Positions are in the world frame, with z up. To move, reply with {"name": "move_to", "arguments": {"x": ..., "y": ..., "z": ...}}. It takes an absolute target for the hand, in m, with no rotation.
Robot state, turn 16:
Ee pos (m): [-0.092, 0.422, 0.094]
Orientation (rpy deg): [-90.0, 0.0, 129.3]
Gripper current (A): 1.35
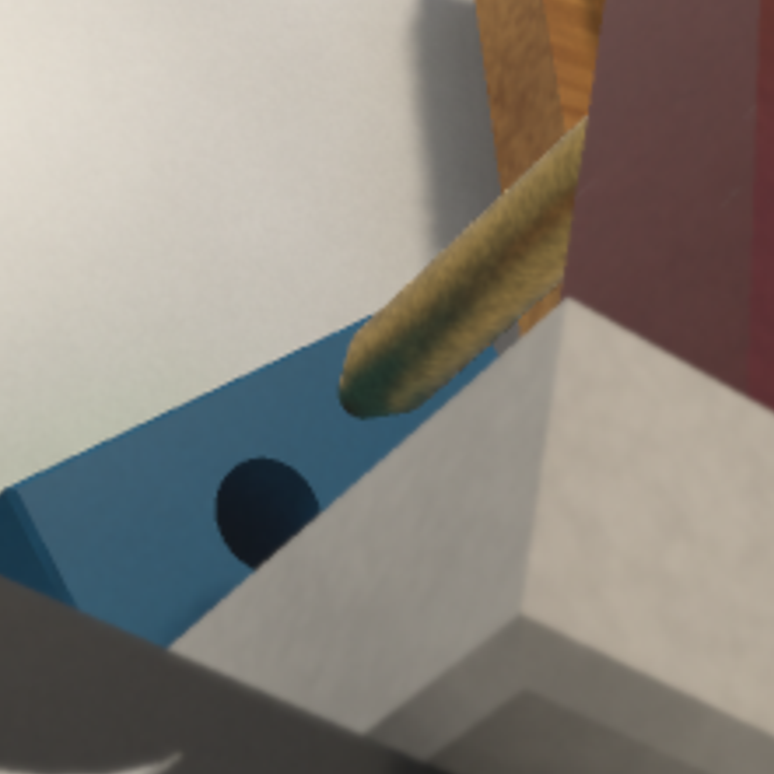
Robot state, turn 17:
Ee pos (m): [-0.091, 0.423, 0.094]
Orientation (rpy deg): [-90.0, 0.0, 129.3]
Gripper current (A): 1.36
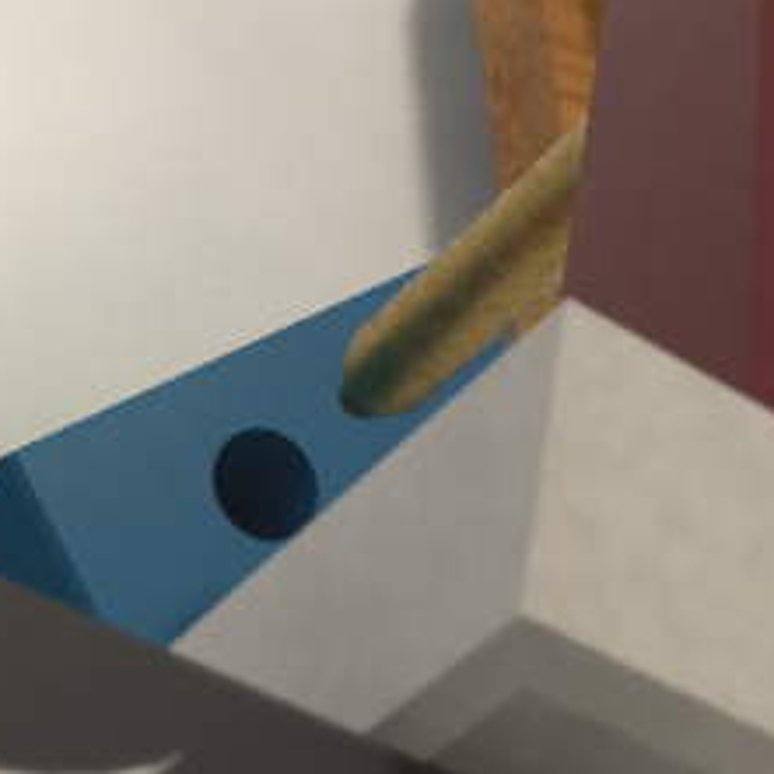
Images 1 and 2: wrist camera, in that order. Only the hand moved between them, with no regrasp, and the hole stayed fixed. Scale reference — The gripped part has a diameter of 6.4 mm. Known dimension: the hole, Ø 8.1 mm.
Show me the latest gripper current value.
1.36 A
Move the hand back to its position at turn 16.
{"name": "move_to", "arguments": {"x": -0.092, "y": 0.422, "z": 0.094}}
